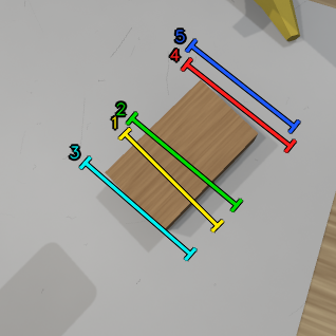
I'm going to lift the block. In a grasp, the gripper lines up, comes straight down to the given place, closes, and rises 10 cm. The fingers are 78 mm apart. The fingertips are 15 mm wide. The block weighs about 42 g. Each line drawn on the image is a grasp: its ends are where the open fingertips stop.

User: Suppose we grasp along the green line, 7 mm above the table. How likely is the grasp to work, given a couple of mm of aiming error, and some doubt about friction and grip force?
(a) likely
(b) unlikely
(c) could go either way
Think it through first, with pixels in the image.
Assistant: Open fingertips: (131, 118) and (236, 205)
Way in: clear.
The fingers overlap it by 15 mm from their tips.
Width at the pads: 44 mm
Once gripped, the pads press on it head-on.
Weight: about 42 g
Center of mass: (183, 155), 2 mm horizontally from the middle of where it's gripped
The pads can hold that.
Answer: a
